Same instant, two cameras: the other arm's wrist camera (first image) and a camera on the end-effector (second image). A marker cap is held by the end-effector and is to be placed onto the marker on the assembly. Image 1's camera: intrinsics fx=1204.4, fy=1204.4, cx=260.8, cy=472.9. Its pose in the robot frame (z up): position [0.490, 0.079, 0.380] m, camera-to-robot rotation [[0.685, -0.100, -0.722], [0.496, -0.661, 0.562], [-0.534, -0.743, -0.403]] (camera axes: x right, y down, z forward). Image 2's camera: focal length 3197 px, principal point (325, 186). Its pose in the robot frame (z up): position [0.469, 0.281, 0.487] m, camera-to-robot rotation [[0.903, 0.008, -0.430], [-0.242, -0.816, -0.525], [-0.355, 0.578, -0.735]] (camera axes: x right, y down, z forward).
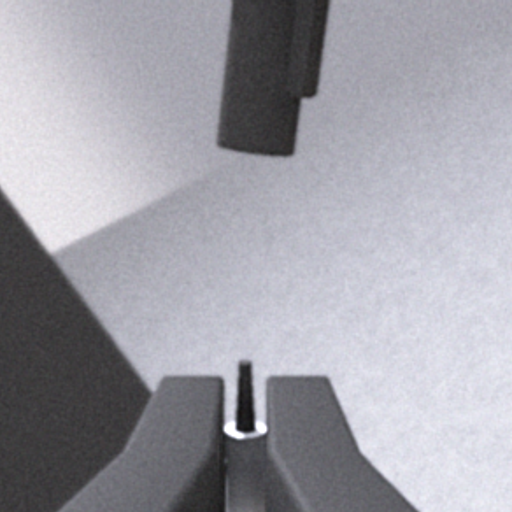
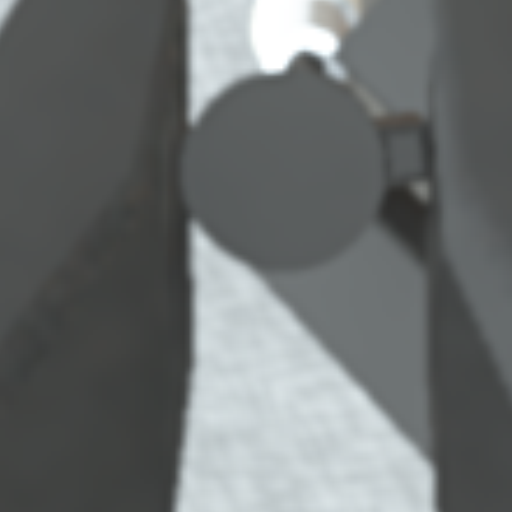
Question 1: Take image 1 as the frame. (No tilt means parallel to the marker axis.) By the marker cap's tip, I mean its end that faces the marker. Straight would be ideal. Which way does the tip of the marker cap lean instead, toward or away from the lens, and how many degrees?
Toward the lens, 7°

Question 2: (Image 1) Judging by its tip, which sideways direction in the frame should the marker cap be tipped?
Right

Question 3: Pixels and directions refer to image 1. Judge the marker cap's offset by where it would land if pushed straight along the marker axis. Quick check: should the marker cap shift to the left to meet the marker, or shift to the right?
It should shift to the left.

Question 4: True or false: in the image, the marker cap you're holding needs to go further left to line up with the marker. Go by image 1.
True

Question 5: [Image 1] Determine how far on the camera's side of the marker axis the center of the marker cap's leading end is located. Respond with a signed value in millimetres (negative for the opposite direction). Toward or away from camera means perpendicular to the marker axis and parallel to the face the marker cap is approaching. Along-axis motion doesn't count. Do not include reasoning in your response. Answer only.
-1.4

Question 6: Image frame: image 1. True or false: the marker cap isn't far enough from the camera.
False

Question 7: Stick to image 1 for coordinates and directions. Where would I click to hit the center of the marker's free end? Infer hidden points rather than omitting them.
(245, 361)

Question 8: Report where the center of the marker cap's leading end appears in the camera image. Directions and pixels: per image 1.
(254, 151)

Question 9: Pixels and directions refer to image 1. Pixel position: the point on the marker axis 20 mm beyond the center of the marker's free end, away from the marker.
(244, 209)

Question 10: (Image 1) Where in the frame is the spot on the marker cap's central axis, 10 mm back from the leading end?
(265, 64)

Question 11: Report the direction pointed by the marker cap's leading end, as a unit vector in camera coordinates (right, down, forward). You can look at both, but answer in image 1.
[-0.13, 0.93, 0.34]

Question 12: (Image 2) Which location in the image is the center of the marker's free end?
(303, 94)

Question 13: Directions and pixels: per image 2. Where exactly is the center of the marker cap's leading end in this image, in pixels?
(295, 148)

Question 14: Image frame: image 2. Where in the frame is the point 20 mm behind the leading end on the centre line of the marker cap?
(288, 160)

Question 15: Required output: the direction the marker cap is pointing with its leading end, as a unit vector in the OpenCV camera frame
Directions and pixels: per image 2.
[0.01, -0.04, 1.00]

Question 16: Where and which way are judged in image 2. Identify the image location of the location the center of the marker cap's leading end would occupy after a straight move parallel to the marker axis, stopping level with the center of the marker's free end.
(302, 65)

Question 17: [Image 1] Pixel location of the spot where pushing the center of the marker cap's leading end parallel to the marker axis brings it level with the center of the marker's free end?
(255, 357)
